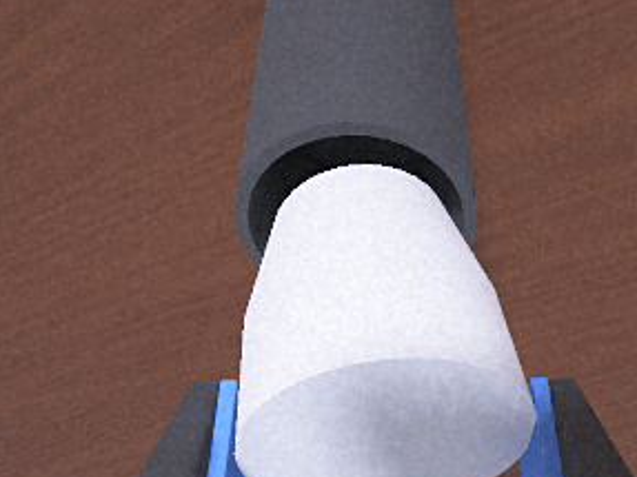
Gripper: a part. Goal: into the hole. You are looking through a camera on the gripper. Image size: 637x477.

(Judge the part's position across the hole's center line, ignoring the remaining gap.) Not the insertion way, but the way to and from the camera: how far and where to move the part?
5.6 mm farther from the camera

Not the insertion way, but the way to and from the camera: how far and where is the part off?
5.6 mm too close to the camera

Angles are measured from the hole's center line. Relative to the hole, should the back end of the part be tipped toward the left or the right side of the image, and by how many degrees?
Toward the left side, 6 degrees

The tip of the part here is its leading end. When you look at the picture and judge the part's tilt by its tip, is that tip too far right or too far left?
The tip is too far left.

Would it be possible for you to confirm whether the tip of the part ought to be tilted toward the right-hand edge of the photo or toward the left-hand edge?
It ought to be tilted toward the right-hand edge.

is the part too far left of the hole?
no

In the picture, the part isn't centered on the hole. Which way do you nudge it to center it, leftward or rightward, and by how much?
Leftward, 0.6 mm
